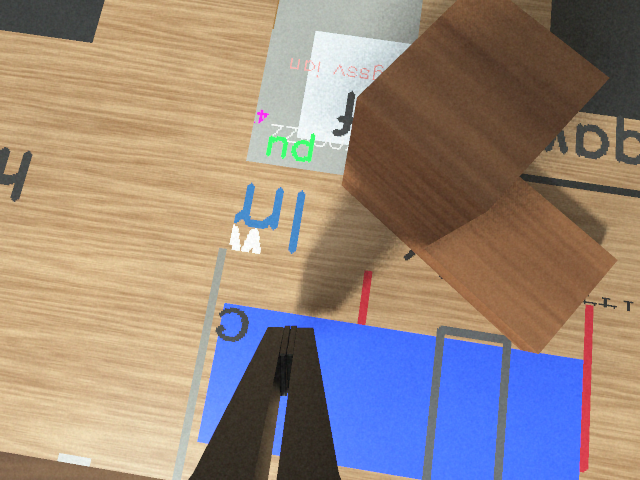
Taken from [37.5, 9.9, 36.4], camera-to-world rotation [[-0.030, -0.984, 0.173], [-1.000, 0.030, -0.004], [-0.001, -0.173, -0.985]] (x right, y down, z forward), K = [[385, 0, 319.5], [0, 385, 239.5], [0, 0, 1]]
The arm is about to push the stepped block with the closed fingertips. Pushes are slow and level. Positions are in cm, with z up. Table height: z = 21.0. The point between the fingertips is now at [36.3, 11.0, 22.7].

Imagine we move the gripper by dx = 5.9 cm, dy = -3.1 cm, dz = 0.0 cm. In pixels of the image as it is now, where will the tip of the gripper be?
[372, 178]

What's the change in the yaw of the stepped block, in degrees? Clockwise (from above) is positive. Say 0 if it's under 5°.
15

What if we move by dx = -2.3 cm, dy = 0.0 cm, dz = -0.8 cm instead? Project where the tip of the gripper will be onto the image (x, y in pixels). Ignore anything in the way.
[293, 407]
